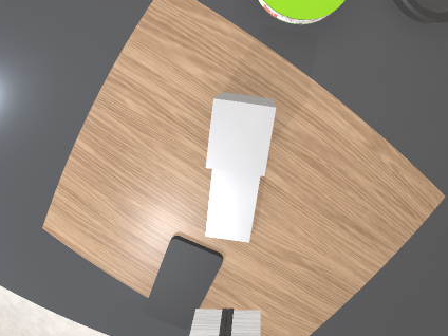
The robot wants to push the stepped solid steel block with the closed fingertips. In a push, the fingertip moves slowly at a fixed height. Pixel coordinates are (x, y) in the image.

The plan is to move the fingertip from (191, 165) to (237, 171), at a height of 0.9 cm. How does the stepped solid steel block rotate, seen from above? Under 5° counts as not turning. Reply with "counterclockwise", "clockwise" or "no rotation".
counterclockwise
